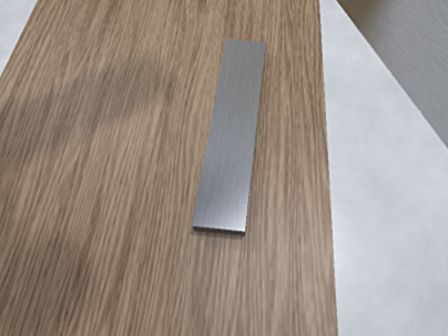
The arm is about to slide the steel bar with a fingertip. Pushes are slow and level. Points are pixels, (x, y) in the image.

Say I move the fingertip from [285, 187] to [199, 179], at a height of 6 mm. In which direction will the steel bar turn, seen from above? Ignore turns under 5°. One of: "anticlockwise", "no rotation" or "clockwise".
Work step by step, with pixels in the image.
In the image, it goes mostly left.
The center of mass is at [234, 125].
The push's line passes below the center of mass.
Pushing left, below the center of mass, turns it clockwise.
Answer: clockwise
